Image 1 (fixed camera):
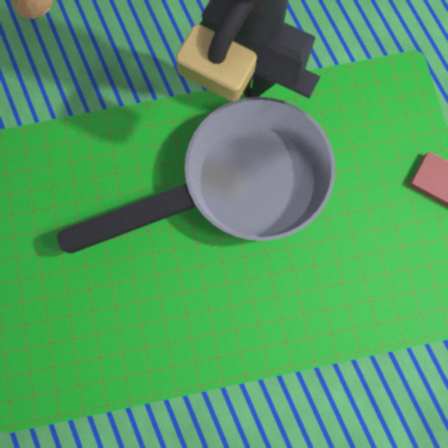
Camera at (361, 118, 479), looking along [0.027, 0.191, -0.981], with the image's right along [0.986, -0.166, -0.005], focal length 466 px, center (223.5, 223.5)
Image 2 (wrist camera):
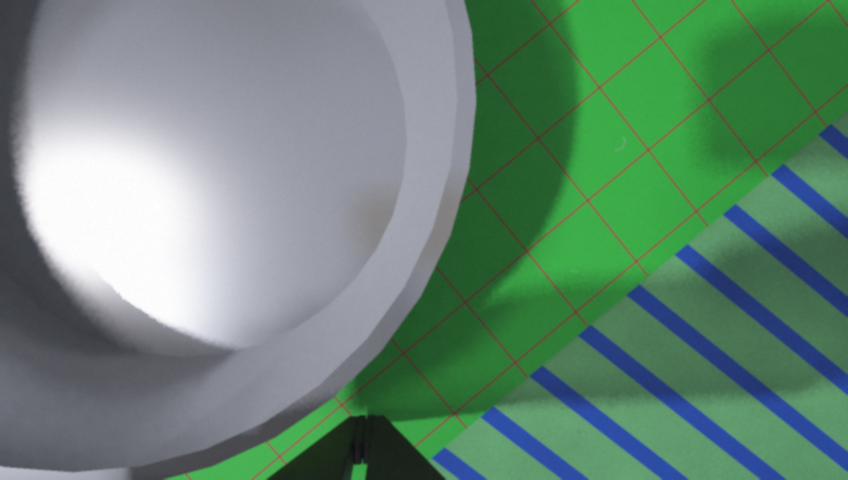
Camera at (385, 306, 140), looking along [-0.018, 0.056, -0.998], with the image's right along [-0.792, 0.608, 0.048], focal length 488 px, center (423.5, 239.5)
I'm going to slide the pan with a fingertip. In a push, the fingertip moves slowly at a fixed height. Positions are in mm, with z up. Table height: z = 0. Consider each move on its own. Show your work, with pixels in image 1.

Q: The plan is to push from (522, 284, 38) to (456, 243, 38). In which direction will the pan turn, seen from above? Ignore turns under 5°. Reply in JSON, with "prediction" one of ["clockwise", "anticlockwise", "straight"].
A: Center of mass: (249, 179)
Path: (356, 122) to (299, 171)
Looking along the push, its line passes 31 mm left of the center of mass.
Pushing on the left turns it clockwise.
Answer: {"prediction": "clockwise"}

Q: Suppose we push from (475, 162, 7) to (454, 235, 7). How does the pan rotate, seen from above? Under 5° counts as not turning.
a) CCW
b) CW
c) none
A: Center of mass: (249, 179)
Path: (329, 253) to (294, 188)
Looking along the push, its line passes 41 mm right of the center of mass.
Pushing on the right turns it counterclockwise.
Answer: a

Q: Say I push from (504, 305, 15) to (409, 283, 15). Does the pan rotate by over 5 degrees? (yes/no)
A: Center of mass: (249, 179)
Path: (329, 116) to (245, 149)
Looking along the push, its line passes 32 mm right of the center of mass.
Pushing on the right turns it counterclockwise.
Answer: yes

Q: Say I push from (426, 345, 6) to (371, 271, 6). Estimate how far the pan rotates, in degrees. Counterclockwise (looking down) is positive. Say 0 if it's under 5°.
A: Center of mass: (249, 179)
Path: (250, 97) to (211, 169)
Looking along the push, its line passes 42 mm right of the center of mass.
Pushing on the right turns it counterclockwise.
Answer: 25
